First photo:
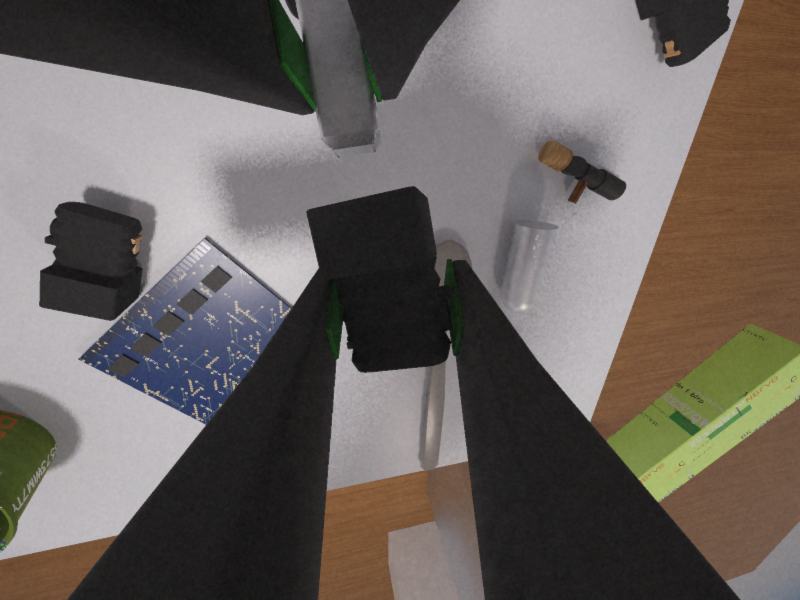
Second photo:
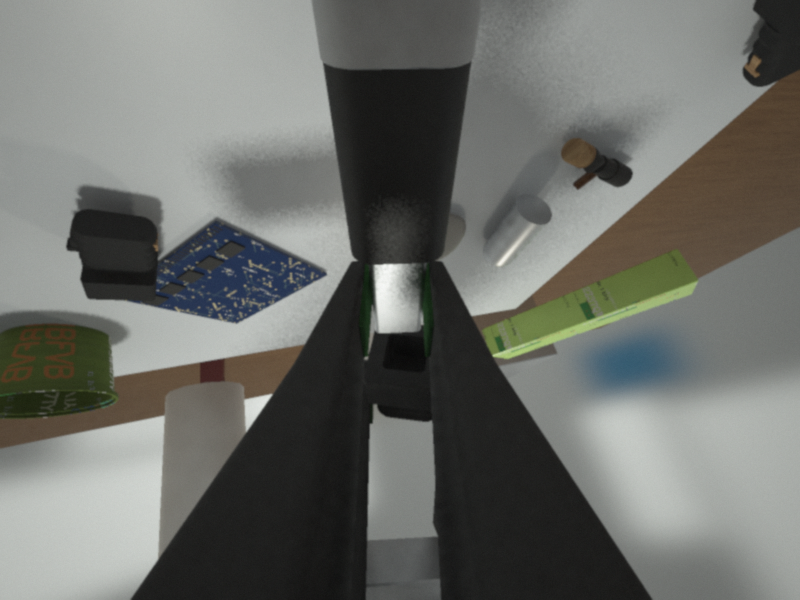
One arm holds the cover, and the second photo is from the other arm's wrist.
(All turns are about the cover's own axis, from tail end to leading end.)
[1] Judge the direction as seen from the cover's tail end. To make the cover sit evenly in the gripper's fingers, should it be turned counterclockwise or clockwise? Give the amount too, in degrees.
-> Clockwise, 12 deg
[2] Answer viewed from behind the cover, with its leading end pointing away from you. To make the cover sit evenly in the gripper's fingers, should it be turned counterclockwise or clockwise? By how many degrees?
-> Clockwise, 12 deg
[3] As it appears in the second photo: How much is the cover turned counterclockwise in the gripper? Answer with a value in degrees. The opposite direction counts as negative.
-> -12
